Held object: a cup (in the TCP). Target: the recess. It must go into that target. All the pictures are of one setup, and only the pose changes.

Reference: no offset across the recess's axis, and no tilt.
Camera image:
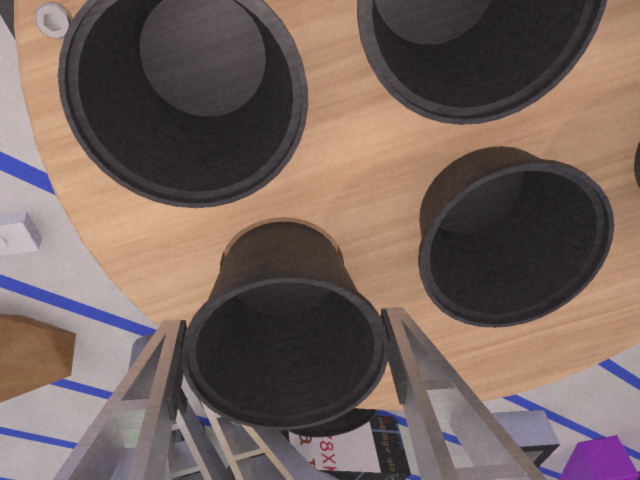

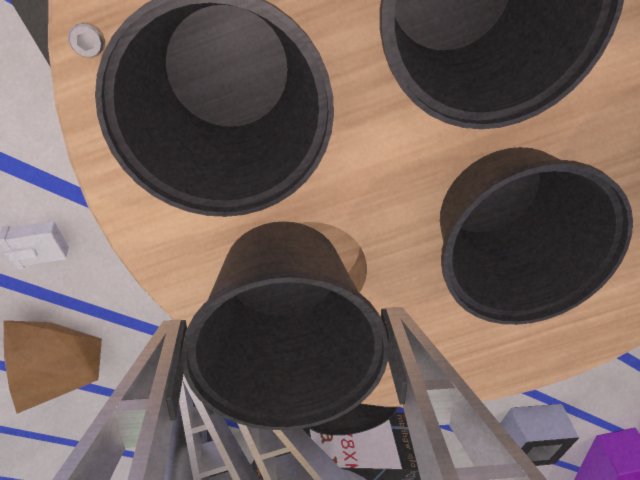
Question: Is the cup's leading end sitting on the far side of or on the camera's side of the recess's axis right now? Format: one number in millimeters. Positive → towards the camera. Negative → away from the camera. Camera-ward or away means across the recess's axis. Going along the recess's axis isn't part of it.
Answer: 3.0
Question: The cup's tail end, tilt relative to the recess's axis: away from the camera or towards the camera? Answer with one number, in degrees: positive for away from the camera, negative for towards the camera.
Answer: 0
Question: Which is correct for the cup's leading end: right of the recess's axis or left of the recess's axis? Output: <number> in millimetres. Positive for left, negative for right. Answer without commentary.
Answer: 6.0
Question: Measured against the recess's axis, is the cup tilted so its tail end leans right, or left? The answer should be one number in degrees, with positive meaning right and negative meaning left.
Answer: 0
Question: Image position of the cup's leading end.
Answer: x=282, y=271
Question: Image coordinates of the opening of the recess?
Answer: x=307, y=274

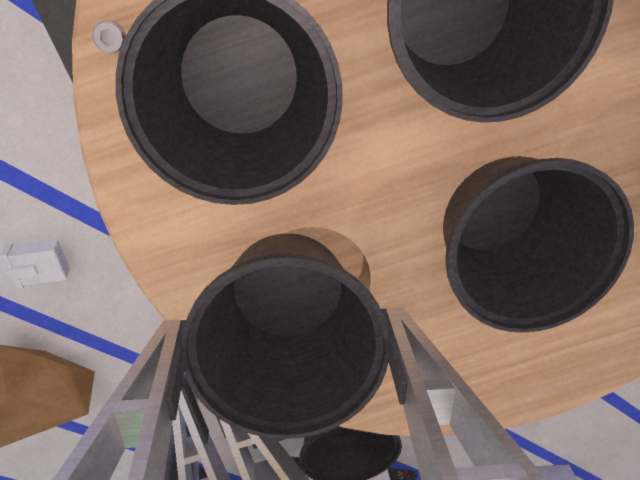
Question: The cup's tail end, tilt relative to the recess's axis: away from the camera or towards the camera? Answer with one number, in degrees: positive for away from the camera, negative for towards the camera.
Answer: -4
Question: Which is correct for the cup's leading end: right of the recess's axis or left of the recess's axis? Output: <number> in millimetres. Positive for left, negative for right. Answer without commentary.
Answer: 5.7
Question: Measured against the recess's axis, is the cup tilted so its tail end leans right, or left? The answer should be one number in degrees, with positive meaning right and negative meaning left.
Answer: -2
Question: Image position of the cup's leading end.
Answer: x=287, y=287
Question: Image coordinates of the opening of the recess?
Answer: x=310, y=283

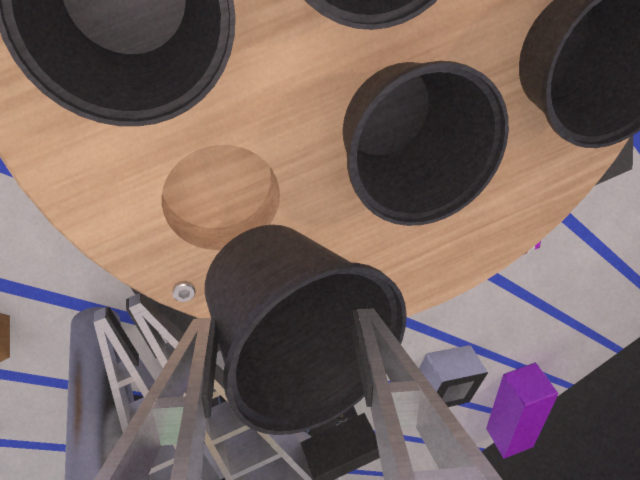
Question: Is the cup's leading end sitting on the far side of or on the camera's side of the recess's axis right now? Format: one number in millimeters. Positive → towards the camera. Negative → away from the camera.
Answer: -11.8
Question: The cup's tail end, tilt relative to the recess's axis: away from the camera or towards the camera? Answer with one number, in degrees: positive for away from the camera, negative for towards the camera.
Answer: 2
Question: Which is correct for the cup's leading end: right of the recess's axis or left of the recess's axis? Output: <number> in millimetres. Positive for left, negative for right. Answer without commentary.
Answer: -3.7
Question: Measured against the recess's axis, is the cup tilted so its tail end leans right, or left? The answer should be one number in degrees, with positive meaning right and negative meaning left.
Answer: 13
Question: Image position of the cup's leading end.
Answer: x=261, y=277
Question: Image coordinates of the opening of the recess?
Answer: x=222, y=200

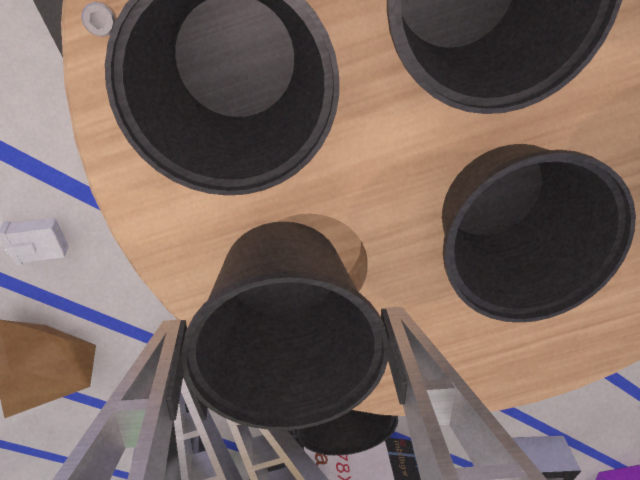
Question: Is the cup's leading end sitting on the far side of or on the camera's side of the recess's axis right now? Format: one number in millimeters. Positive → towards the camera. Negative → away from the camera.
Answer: 0.9
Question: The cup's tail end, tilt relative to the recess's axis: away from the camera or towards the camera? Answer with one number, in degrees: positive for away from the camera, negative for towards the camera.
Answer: 4
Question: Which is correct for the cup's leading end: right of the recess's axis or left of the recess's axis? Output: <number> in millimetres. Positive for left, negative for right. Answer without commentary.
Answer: 6.1
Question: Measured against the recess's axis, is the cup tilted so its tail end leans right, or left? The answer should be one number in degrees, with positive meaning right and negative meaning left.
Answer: 1
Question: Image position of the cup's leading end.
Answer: x=282, y=271
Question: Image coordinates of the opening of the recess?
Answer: x=307, y=268

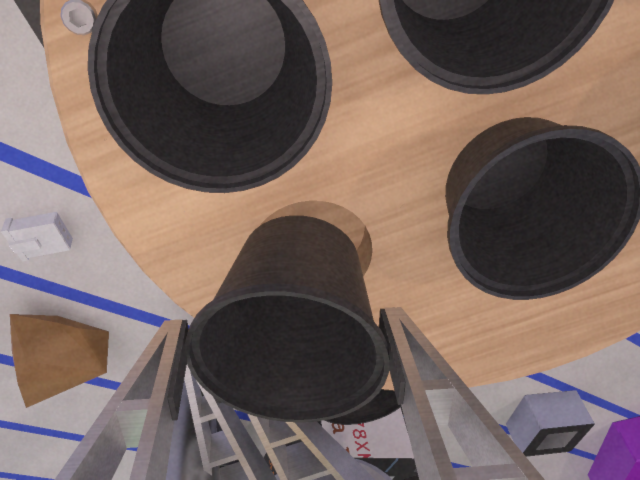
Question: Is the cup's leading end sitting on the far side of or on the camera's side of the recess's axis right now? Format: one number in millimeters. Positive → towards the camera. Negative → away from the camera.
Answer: 0.2
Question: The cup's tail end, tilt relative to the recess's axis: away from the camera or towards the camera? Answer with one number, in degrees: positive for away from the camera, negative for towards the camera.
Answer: 7
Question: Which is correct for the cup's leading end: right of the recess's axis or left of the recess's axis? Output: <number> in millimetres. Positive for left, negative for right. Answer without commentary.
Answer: 2.8
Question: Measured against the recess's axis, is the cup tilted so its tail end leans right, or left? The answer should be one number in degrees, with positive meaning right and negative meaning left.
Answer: -9
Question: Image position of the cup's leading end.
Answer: x=300, y=262
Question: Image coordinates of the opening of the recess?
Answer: x=311, y=255

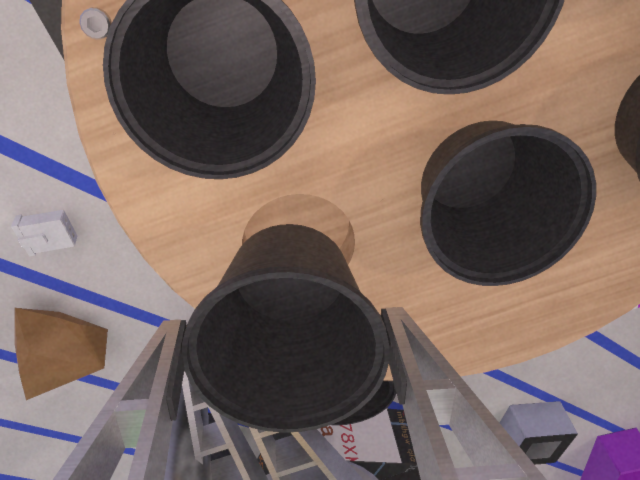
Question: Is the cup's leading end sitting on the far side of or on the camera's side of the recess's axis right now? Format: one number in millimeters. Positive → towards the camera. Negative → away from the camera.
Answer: 0.3
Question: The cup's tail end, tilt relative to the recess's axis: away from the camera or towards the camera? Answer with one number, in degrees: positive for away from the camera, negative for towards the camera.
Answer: 0
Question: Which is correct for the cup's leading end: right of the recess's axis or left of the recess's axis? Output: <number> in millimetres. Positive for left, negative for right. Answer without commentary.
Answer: 2.9
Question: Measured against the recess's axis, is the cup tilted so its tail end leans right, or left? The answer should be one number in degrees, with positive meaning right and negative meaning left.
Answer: -3
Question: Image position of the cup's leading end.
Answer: x=290, y=275
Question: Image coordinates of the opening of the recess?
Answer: x=298, y=245

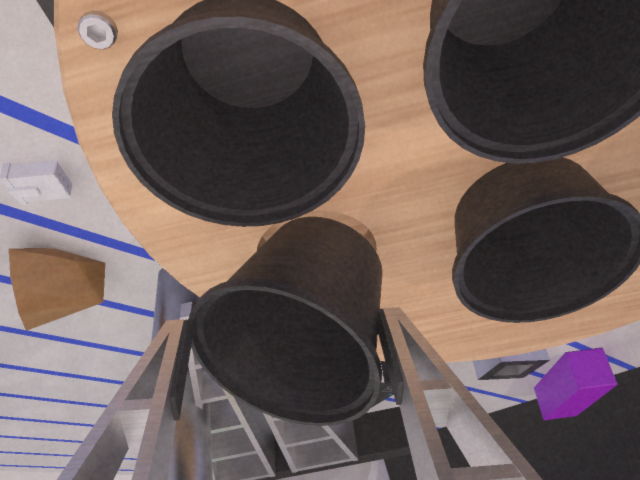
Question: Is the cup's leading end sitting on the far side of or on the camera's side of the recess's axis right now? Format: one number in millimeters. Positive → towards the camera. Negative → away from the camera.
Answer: 3.1
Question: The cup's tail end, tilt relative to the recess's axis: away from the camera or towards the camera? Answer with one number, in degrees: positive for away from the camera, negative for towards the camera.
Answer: -8
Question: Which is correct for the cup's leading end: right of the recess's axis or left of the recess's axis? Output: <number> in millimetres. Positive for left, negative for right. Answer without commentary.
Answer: -1.8
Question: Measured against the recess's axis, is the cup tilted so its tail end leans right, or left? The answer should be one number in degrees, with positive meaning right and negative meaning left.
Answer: -20
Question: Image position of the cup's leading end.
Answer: x=324, y=264
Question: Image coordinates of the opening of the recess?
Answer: x=316, y=254
